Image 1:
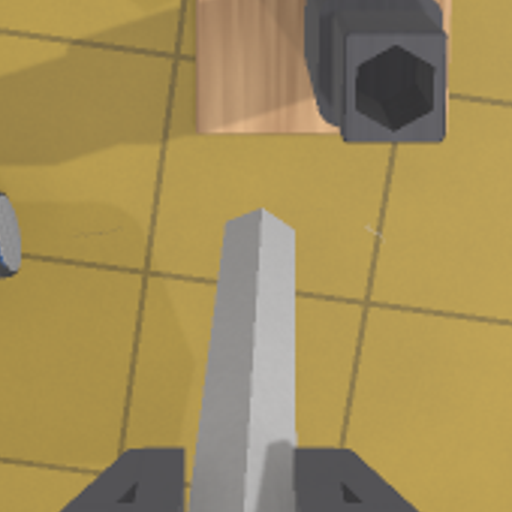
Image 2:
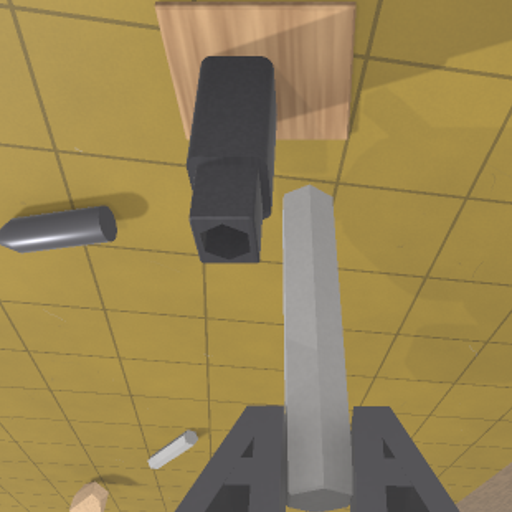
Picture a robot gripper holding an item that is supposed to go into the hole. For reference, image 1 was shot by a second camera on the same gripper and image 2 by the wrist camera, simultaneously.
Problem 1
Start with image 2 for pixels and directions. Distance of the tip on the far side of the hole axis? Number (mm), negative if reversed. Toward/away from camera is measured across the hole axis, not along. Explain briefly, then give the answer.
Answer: Image 2: tip at (307, 205), hole at (225, 242)
Image 1: tip at (258, 242), hole at (394, 88)
Let g be the gap along the axis, d the offset away from image 2's camera, and s the offset to the right in image 2
s ≈ 15.0 mm
In image 2 it looks -8.3 mm out along the axis: 0.77 g + 0.63 d - 0.05 s = -8.3
In image 1 it looks 8.5 mm out along the axis: 0.29 g - 0.77 d - 0.57 s = 8.5
Solving: g = 6.4 mm, d = -19.7 mm
Answer: -19.7

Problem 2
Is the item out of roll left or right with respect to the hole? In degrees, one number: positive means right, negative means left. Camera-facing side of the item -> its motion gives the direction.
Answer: 6

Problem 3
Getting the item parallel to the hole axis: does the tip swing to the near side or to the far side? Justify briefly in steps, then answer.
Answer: If it were straight, the item would be seen about 47° from end-on
It's seen about 42° from end-on
Its back end leans 47 - 42 = 5° to the near side, so its tip points to the far side
Answer: Near side
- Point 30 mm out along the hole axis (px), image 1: (438, 165)
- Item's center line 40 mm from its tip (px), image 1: (244, 459)
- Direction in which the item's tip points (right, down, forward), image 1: [0.05, -0.23, 0.97]
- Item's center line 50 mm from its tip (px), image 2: (318, 466)
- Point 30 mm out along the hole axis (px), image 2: (213, 369)
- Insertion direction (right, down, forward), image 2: [0.01, -0.89, 0.45]
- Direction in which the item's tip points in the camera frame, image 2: [-0.04, -0.85, 0.52]
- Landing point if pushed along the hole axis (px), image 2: (307, 178)
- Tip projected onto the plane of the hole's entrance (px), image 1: (257, 223)
